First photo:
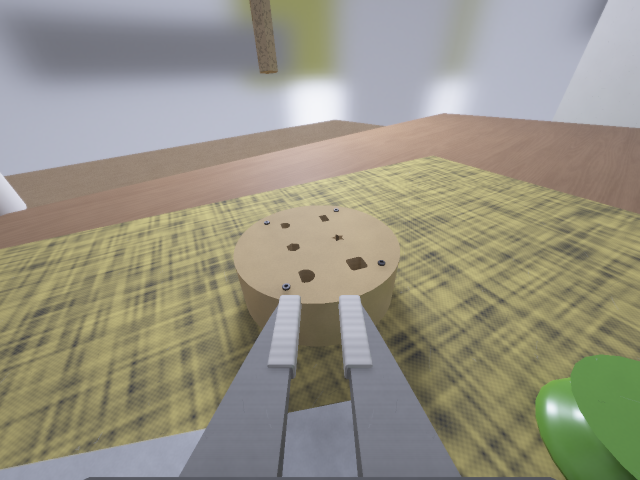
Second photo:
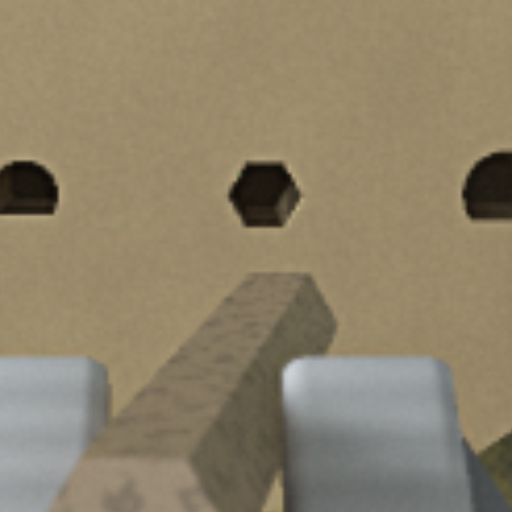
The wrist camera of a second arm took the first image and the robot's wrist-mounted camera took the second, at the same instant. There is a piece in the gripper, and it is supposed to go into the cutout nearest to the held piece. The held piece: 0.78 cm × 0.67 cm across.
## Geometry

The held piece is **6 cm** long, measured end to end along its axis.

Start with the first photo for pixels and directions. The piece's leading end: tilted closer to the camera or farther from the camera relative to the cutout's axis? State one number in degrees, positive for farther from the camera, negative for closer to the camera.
-7
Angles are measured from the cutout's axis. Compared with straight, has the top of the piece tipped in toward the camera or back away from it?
It has tipped 7 degrees back away from the camera.
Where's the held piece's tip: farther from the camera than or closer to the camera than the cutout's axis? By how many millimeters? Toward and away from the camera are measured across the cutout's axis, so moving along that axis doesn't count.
farther, 2 mm
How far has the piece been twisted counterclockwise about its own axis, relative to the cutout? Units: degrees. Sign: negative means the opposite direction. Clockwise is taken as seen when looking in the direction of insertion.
0
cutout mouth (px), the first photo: x=293, y=247
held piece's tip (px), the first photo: x=268, y=72
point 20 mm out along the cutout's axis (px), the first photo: x=290, y=217
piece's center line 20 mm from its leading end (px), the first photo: x=260, y=5
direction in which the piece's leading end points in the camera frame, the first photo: [0.06, 0.89, 0.46]
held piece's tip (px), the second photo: x=279, y=323
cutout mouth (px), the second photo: x=265, y=195
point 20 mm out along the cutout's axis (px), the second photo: x=272, y=211
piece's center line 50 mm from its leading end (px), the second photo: x=172, y=492
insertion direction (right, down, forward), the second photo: [0.00, 0.07, 1.00]
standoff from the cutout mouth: 85 mm
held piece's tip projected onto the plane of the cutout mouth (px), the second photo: x=246, y=211
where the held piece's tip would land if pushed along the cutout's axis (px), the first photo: x=289, y=245
